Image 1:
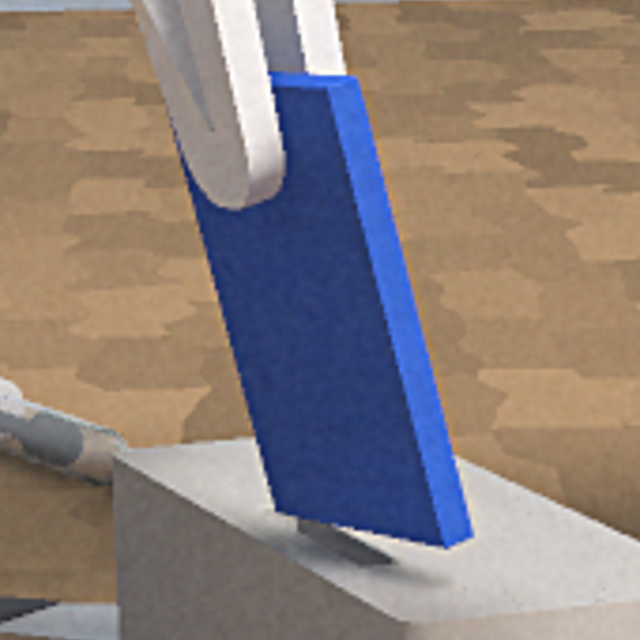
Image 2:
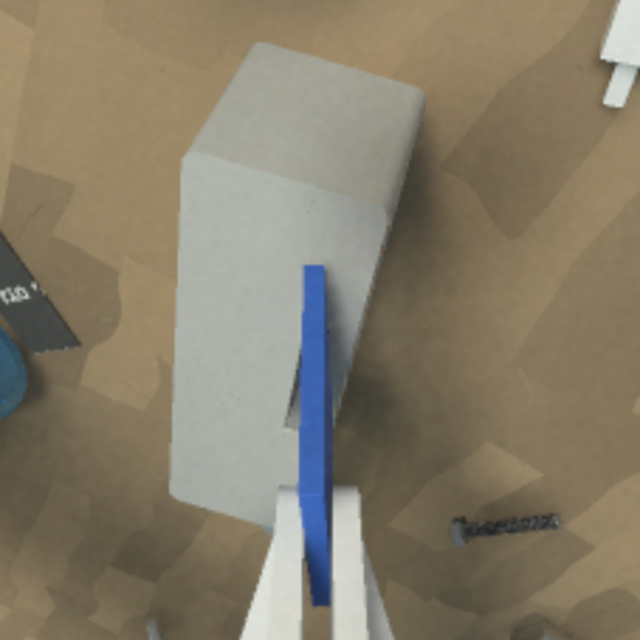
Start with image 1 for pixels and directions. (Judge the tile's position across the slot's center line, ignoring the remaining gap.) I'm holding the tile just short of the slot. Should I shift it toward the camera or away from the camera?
I should shift it away from the camera.
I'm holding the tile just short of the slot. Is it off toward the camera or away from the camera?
It's off toward the camera.
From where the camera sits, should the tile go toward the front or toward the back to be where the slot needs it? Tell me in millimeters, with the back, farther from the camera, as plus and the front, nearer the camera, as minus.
+16.3 mm
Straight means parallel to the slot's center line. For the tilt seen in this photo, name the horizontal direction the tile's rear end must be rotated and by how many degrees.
Right, 12.6°
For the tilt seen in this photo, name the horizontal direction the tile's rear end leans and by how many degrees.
Left, 12.6°
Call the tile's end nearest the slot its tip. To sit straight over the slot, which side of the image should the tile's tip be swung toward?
Left
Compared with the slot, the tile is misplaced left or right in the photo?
Right
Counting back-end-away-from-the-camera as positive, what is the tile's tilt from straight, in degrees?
-4.7 degrees
